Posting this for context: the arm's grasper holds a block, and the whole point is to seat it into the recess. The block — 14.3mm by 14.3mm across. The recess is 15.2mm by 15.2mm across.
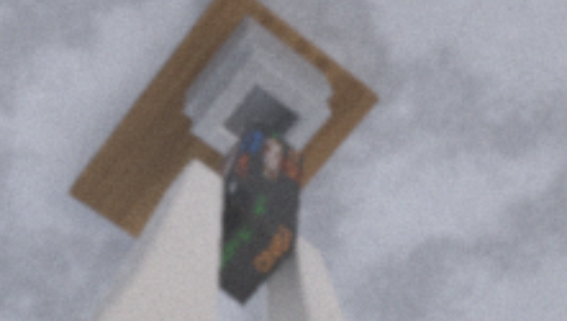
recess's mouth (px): (261,123)
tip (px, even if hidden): (261,157)
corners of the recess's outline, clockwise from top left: (256,85), (300,118), (265,159), (222,128)
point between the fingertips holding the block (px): (244,219)
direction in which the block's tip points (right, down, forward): [0.08, -0.25, 0.96]
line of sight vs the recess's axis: 19°
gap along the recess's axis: 30 mm
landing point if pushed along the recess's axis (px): (256,118)
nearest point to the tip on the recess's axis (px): (267,163)
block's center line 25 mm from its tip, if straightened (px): (267,199)
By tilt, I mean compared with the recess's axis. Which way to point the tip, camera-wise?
Toward the camera.
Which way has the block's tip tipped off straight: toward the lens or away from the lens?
Away from the lens, by 7°.
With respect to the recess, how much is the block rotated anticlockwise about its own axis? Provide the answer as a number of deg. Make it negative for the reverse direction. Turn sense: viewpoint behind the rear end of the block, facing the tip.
-1
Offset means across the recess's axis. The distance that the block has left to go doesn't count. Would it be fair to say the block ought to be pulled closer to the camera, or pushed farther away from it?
pushed
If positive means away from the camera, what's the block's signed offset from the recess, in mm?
-2 mm
